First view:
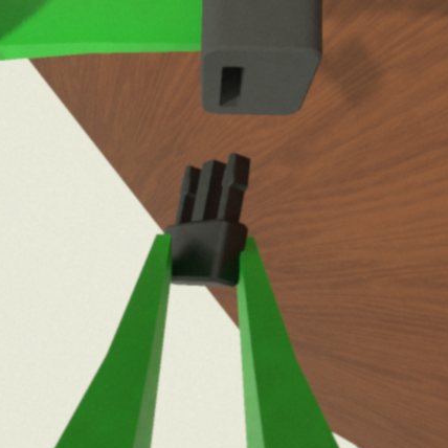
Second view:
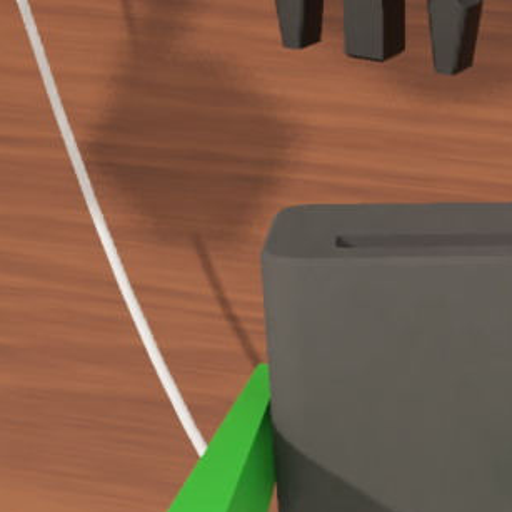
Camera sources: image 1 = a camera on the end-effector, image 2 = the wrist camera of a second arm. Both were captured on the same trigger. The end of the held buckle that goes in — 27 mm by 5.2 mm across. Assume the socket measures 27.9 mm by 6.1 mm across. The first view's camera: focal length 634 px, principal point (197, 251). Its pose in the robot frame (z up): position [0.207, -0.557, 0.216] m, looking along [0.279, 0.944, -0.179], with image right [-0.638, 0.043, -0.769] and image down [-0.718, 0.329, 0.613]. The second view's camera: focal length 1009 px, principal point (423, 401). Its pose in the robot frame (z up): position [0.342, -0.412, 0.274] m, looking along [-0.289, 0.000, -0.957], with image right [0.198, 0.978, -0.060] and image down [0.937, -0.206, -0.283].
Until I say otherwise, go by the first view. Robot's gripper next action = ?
Swing the held buckle's back end 9° right, pivoting on its leading end. Turn it 32° counterclockwise, as seen from its back end. Move the held buckle 3.4 mm right and 8.2 mm to the far side. Then push it straight in.
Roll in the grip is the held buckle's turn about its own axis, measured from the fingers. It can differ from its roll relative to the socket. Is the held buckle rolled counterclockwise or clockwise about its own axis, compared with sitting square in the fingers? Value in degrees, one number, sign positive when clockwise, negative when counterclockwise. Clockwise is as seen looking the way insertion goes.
32
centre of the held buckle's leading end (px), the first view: (216, 163)
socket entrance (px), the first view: (231, 88)
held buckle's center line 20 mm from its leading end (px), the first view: (202, 237)
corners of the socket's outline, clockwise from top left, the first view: (221, 66), (245, 66), (239, 107), (219, 106)
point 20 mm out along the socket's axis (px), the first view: (229, 157)
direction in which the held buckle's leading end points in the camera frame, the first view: [0.19, -0.97, 0.14]
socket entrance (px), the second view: (438, 240)
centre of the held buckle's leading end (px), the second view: (375, 55)
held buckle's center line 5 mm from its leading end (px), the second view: (374, 12)
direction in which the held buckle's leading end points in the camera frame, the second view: [-0.01, 0.83, 0.55]
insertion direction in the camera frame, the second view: [0.00, 0.91, 0.42]
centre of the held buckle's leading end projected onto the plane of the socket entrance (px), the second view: (378, 248)
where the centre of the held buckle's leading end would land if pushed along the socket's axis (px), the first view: (218, 75)
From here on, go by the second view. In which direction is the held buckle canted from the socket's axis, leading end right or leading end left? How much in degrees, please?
0°
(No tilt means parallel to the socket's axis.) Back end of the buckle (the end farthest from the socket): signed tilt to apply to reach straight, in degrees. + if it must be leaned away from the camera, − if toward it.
9°
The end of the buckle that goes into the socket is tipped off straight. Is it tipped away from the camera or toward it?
away
